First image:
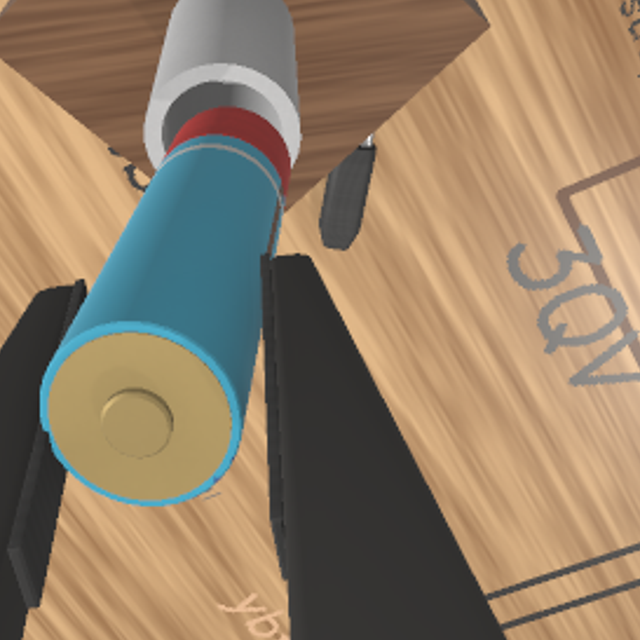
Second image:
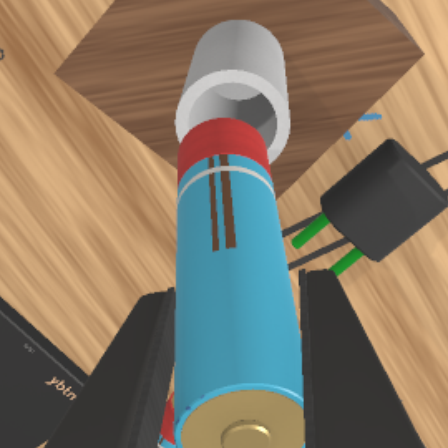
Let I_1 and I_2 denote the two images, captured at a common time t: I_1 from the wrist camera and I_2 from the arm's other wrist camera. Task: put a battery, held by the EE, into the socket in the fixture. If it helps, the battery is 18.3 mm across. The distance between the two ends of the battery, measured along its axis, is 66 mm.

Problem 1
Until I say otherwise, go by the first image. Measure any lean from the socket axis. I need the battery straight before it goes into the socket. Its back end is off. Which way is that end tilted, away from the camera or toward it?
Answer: Toward the camera.
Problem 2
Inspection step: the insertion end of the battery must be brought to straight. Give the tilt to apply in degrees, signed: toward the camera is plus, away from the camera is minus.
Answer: 8°
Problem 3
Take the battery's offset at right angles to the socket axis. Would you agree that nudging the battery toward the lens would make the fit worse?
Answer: Yes
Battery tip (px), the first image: (230, 164)
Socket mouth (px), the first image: (222, 135)
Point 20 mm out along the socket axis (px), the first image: (216, 199)
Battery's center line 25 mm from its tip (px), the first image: (205, 232)
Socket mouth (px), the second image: (232, 124)
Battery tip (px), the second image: (222, 155)
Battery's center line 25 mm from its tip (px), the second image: (228, 233)
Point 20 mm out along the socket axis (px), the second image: (229, 163)
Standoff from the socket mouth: 12.5 mm
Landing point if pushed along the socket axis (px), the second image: (225, 131)
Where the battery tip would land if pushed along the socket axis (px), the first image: (232, 126)
